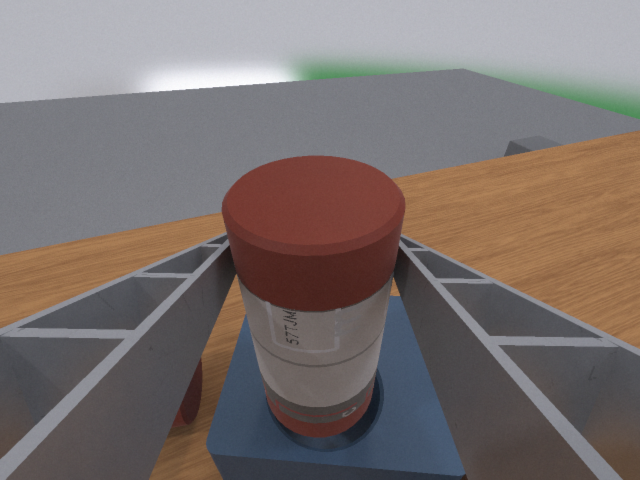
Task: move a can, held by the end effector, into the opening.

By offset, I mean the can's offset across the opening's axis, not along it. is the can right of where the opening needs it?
no
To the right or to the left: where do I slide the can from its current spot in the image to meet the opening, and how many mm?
To the right, 3.5 mm
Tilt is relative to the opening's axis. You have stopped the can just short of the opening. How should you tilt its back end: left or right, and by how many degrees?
Right, 2.0°
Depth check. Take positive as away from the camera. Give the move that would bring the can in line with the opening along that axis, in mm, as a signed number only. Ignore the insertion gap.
+3.2
